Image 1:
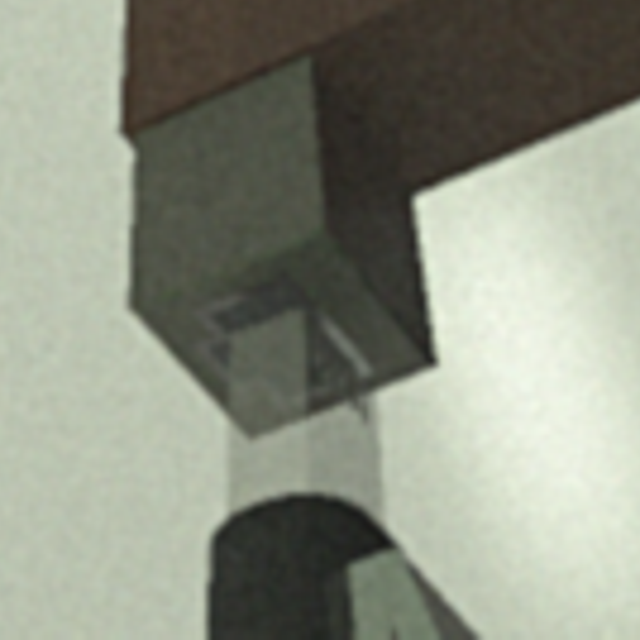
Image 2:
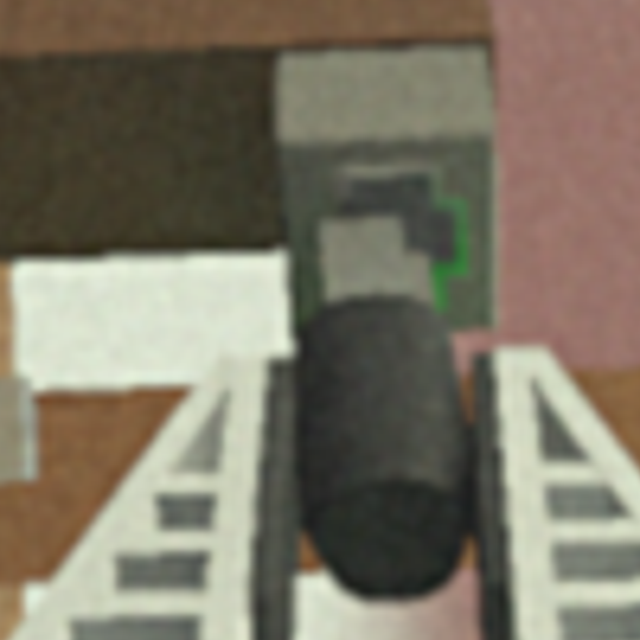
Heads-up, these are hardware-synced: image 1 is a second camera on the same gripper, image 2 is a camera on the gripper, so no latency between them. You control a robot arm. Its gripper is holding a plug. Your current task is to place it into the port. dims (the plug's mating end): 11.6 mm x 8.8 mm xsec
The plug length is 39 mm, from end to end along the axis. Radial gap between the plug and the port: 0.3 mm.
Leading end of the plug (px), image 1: x=304, y=362
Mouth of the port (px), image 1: x=284, y=341
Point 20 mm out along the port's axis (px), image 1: x=298, y=588
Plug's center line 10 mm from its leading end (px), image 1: x=307, y=484
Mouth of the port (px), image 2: x=390, y=239
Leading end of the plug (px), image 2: x=361, y=279
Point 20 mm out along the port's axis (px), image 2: x=397, y=354
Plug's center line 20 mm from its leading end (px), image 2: x=376, y=401
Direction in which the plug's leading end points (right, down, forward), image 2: [-0.07, -0.55, 0.83]
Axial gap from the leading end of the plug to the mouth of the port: 4.1 mm
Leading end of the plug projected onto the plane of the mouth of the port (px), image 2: x=361, y=257
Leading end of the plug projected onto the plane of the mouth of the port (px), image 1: x=301, y=318

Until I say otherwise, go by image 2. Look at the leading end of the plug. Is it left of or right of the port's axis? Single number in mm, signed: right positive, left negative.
-2.6

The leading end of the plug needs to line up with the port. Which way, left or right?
Right

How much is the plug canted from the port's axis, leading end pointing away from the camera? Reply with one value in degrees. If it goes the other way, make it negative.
0

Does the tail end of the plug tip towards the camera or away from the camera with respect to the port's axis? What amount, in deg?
0°

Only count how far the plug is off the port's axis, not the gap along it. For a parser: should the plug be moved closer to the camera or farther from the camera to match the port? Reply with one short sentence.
It should be moved closer to the camera.

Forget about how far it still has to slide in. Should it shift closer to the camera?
Yes

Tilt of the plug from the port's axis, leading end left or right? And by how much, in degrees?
2° left

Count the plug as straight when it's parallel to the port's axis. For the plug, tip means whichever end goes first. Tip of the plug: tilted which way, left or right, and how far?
2° to the left

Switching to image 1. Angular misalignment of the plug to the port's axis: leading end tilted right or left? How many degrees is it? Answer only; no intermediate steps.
2° right

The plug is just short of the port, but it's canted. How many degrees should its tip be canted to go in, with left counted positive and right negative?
+2°
